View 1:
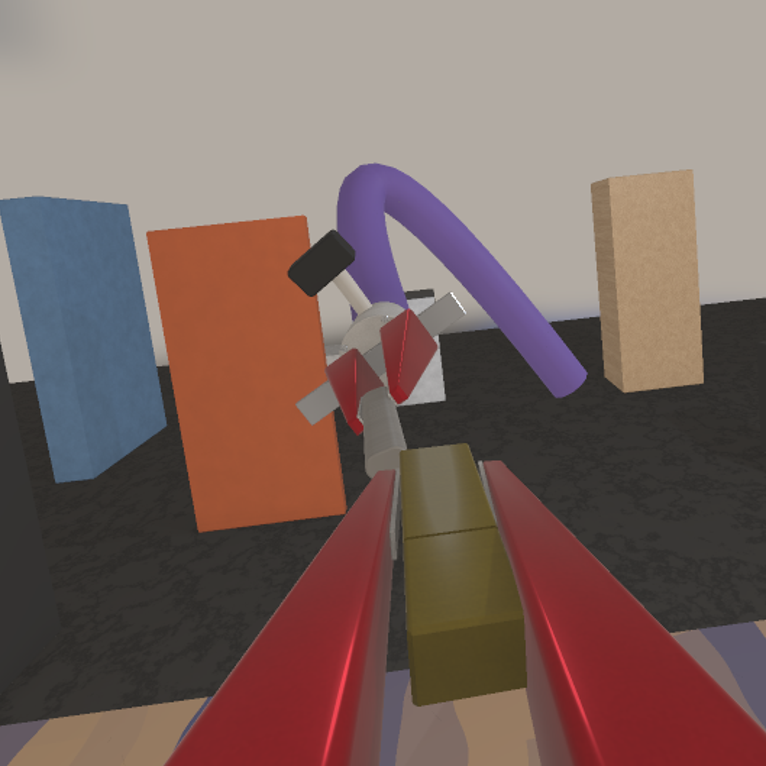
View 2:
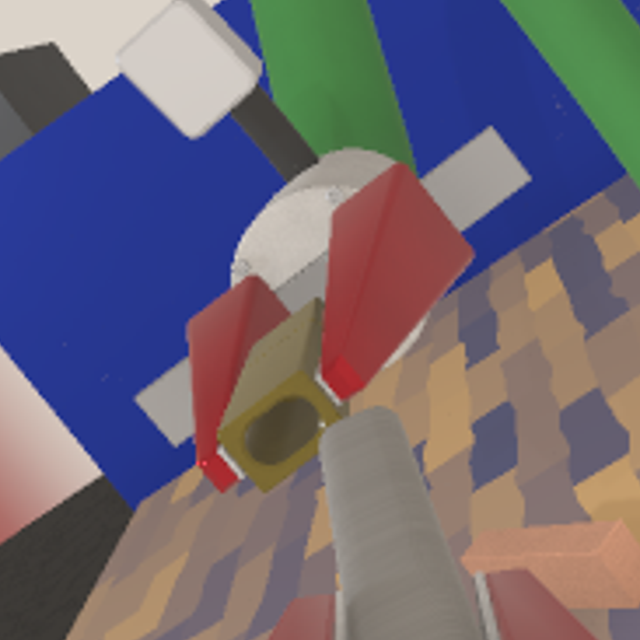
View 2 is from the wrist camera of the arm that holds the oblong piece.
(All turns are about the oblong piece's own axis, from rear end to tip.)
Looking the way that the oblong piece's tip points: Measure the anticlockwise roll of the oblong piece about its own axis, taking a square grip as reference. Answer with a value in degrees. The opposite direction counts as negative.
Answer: 16
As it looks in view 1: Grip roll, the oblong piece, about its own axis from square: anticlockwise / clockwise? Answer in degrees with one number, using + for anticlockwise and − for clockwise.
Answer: -16
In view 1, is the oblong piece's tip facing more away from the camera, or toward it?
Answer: Toward
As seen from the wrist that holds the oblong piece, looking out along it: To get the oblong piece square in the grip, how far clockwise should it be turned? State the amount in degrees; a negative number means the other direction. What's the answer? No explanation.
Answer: 16
